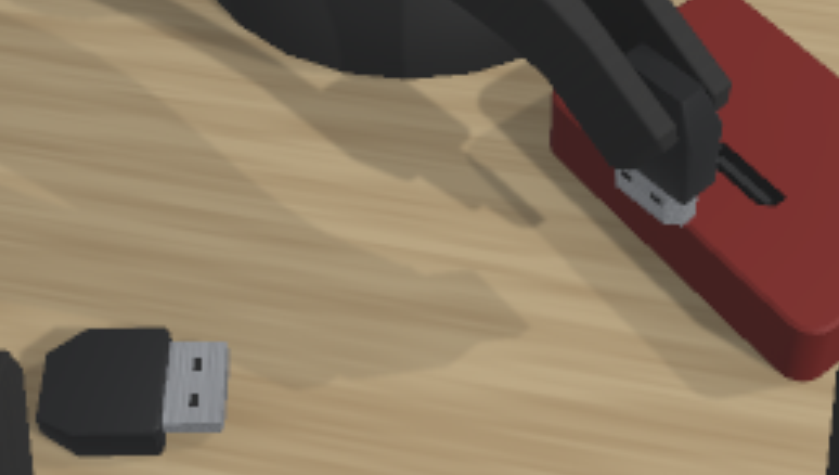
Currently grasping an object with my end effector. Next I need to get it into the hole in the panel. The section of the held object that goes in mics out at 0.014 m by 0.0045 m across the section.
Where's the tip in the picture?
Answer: [650, 197]
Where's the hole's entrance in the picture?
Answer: [744, 176]
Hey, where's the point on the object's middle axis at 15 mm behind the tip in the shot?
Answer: [656, 132]
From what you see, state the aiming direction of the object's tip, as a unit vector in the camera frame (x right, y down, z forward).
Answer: [0.05, 0.72, 0.69]
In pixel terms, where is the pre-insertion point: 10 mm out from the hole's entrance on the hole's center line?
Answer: [751, 137]
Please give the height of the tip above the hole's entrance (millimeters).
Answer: 8.6
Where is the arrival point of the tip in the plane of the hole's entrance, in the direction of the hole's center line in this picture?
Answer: [646, 230]
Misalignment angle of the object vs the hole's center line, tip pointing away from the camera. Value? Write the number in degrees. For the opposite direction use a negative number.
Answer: -2
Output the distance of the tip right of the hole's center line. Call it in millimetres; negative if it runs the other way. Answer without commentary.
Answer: -13.7
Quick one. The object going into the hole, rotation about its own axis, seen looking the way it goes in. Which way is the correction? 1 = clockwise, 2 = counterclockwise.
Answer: 1
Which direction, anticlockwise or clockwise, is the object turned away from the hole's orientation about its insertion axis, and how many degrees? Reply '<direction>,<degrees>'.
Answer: anticlockwise,4
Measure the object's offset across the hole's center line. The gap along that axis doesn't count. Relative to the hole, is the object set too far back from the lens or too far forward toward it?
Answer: Too far forward toward the lens, 13.6 mm.
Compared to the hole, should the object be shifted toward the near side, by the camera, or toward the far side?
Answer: Toward the far side, 13.6 mm.
